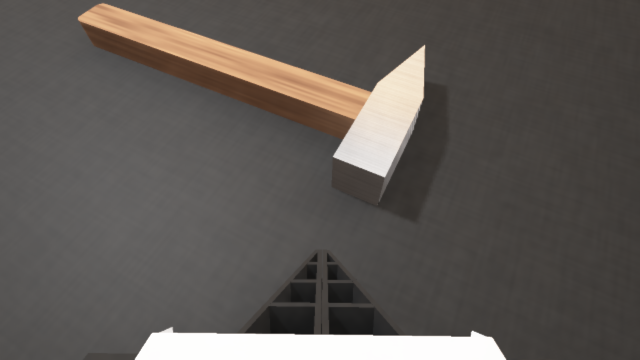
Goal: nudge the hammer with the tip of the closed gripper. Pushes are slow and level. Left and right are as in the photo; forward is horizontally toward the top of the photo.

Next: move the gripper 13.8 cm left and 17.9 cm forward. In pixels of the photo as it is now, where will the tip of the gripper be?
(127, 20)

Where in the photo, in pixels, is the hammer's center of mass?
(362, 118)

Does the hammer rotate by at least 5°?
Yes

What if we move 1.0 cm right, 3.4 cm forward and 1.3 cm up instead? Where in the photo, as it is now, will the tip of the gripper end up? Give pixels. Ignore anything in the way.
(343, 176)
